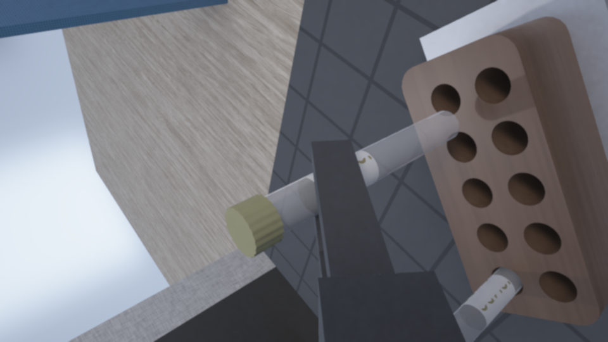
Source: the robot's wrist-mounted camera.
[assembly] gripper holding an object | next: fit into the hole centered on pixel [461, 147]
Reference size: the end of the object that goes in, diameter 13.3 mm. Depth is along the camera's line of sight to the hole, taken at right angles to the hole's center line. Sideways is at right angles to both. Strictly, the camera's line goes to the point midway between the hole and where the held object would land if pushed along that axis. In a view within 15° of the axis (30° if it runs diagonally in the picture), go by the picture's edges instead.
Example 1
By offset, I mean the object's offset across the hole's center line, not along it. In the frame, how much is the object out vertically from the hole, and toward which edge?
12.6 mm, toward the top edge
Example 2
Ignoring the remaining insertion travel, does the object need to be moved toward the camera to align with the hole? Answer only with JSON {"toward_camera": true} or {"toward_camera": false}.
{"toward_camera": false}
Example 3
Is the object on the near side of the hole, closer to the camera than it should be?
Yes
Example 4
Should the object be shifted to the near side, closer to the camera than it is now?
No
